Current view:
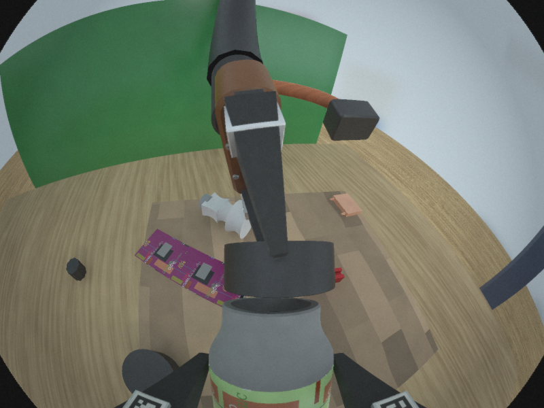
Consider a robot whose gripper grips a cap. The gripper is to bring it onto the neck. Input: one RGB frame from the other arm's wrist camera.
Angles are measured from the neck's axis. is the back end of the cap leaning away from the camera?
no
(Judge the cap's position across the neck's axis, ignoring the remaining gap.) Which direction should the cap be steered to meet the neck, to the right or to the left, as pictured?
It should be steered to the left.
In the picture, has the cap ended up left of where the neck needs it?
No
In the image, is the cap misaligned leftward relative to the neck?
No
